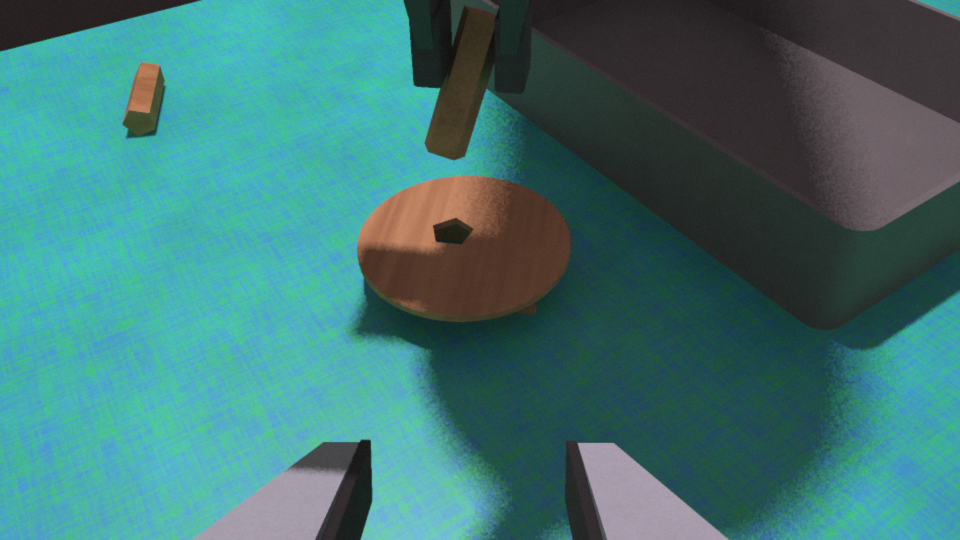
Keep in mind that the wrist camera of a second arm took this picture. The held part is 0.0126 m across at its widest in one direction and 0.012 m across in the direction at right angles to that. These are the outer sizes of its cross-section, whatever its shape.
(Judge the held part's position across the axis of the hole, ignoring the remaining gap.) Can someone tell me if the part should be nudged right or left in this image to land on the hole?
It should be nudged right.
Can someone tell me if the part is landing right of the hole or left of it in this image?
It's landing left of it.
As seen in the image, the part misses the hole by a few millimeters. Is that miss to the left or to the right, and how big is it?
To the left, 1.2 mm
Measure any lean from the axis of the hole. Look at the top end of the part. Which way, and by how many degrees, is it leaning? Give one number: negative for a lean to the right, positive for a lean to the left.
-19.4°
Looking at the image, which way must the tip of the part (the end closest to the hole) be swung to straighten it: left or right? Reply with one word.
right
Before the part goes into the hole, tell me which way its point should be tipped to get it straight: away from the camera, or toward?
Away
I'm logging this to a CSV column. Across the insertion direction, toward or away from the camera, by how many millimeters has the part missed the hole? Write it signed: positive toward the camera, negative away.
8.6
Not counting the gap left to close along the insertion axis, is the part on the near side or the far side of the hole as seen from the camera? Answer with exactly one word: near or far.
near
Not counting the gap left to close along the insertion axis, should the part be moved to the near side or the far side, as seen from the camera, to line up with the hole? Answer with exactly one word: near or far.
far
